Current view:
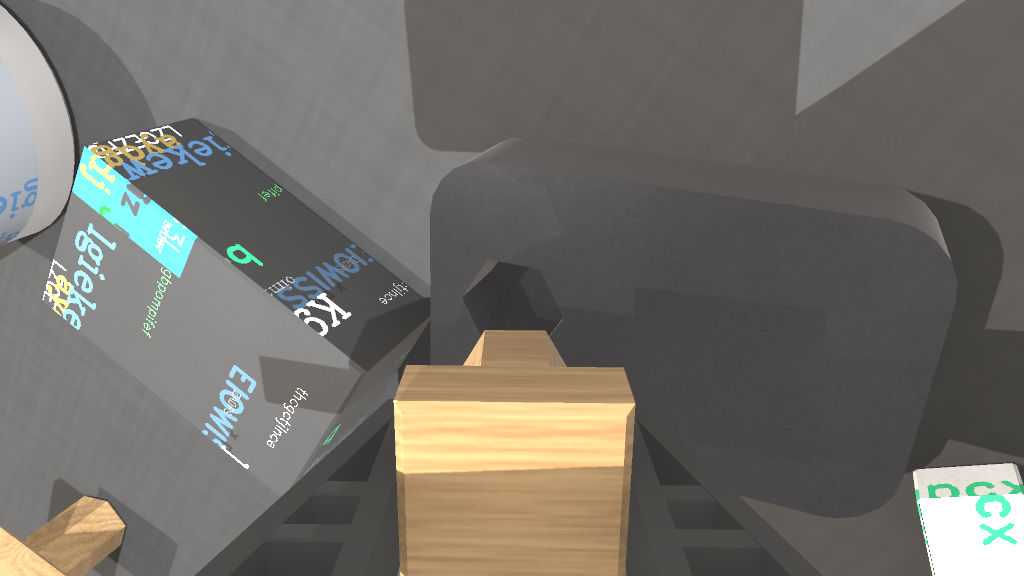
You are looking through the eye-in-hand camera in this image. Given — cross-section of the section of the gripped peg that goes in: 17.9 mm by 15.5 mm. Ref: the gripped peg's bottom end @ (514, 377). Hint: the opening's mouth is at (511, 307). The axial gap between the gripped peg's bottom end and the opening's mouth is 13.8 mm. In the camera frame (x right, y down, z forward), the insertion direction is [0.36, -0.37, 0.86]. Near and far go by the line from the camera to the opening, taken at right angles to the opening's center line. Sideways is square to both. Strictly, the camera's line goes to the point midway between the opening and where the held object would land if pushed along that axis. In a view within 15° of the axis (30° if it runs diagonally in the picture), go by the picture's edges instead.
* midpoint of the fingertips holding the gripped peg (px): (514, 432)
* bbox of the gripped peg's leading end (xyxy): [463, 332, 565, 419]
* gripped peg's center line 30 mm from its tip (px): (513, 483)
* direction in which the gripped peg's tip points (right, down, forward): [0.01, -0.29, 0.96]
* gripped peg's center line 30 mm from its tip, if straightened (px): (423, 496)
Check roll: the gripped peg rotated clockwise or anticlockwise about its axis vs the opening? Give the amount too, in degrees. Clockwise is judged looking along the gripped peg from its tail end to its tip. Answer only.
anticlockwise, 3°
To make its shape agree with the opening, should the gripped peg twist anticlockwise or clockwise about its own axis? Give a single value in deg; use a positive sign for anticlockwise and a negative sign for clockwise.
-3
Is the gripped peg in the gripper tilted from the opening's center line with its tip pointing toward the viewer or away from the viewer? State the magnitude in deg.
away, 17°
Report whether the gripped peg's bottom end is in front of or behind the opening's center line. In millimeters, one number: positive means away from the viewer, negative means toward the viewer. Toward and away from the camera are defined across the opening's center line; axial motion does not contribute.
0.4
